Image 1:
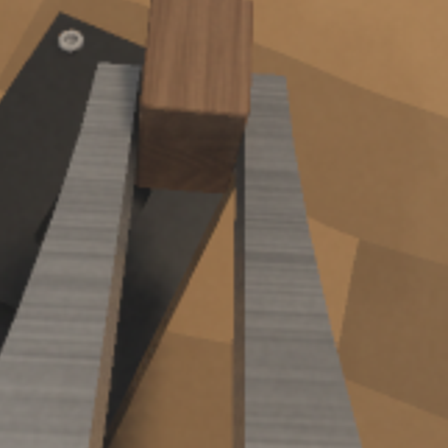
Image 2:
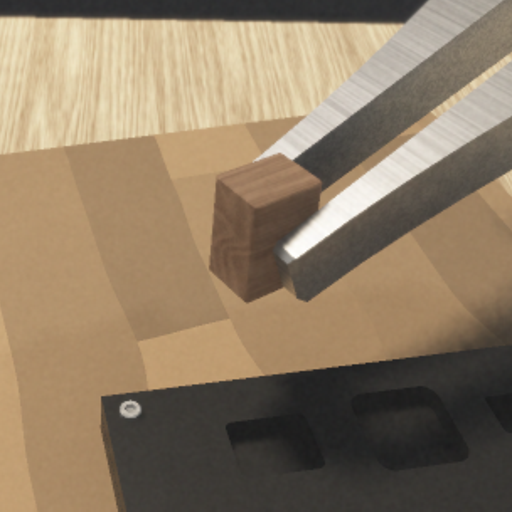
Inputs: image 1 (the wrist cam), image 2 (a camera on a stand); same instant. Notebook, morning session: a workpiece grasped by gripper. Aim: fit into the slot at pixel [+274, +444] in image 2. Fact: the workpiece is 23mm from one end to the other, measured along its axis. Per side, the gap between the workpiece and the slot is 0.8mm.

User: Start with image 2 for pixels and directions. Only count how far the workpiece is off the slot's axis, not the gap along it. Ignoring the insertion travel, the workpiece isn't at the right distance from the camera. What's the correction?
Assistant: Bring it closer to the camera.

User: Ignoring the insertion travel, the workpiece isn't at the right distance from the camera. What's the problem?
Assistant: It's too far from the camera.

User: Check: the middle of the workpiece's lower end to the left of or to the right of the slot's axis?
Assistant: Left

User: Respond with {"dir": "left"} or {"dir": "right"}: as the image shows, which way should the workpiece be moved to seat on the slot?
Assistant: {"dir": "right"}

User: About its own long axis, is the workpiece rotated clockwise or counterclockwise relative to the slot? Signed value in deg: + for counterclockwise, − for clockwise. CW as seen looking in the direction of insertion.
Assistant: 22

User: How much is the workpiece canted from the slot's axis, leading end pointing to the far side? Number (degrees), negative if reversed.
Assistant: -3

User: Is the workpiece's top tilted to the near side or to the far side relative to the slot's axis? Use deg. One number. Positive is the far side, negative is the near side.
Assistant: 3

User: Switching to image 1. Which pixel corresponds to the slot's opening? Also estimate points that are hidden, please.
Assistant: [94, 212]

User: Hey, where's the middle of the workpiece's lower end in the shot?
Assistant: [185, 136]

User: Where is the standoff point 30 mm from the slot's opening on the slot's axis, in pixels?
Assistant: [83, 129]

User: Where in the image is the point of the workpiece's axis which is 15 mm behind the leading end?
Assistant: [193, 83]

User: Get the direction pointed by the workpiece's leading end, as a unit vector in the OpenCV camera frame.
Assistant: [-0.14, 0.49, 0.86]

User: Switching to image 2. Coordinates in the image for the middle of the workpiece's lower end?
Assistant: [258, 272]

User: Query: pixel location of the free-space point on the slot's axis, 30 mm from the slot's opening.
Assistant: [291, 345]

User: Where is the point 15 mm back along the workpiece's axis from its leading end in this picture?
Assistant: [265, 213]

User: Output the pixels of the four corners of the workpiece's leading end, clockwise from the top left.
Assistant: [207, 269], [269, 243], [310, 276], [246, 304]

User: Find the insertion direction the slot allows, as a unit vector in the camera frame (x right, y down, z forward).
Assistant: [-0.01, 0.83, 0.55]

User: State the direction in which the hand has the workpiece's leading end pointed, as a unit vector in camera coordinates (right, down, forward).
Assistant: [0.00, 0.86, 0.51]

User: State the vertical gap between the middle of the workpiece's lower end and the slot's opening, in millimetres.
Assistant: 36 mm

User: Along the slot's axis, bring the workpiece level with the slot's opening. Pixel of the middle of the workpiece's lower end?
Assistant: [242, 391]

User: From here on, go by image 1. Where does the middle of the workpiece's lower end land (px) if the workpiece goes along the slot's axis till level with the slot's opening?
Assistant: [179, 235]
